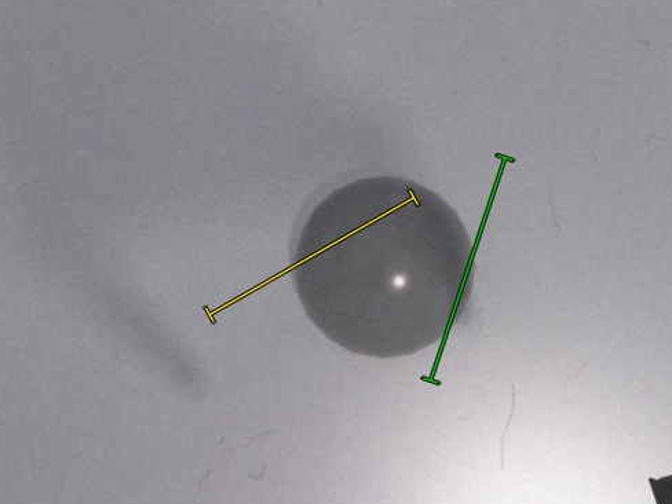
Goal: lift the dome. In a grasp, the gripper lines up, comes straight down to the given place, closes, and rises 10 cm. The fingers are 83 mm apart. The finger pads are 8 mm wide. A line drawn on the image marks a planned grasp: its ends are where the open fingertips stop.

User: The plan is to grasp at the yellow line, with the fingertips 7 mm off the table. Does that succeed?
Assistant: No
